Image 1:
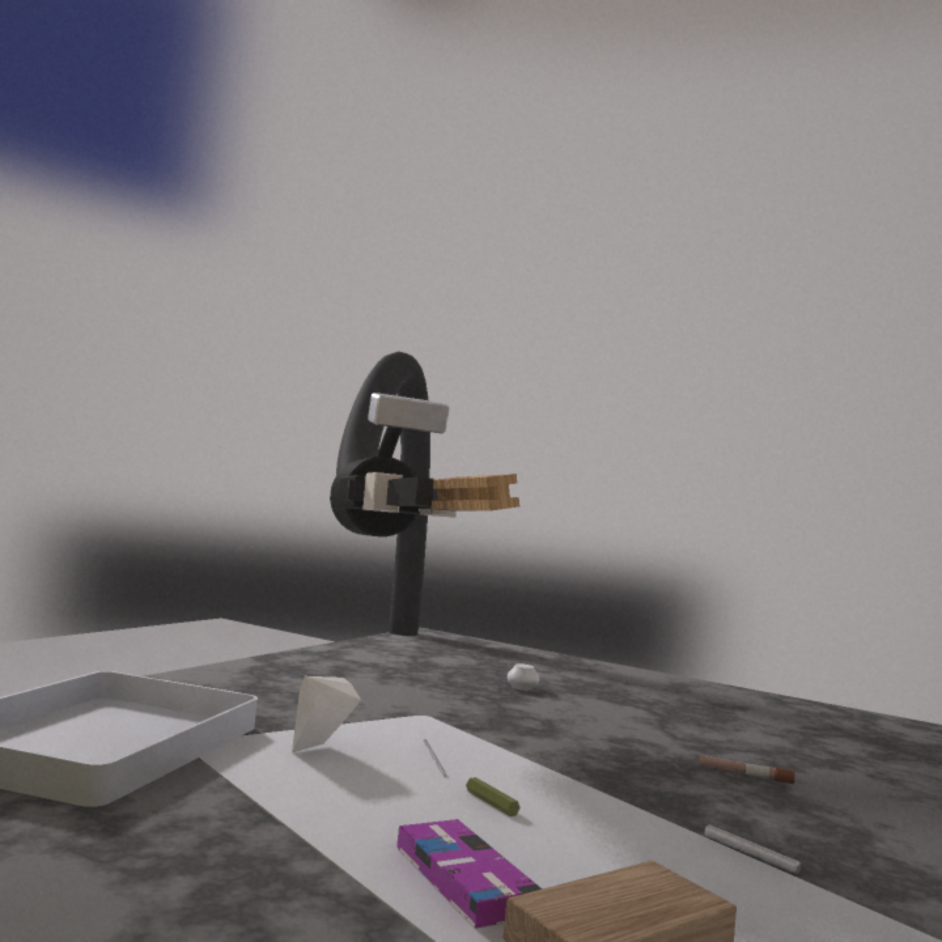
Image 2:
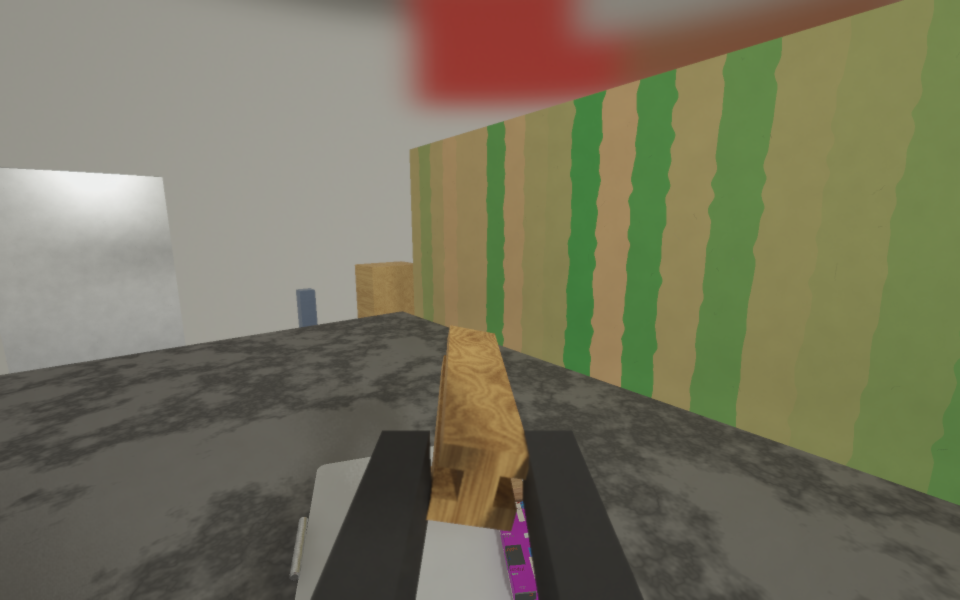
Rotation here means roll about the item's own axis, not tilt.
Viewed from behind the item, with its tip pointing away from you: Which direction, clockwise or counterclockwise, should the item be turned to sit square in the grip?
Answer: counterclockwise
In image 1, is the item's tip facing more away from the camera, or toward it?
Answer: toward
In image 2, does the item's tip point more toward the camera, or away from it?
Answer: away
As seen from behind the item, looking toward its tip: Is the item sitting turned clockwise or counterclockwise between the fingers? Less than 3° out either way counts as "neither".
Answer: clockwise
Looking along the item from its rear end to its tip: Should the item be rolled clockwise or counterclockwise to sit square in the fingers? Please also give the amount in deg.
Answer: 12° counterclockwise
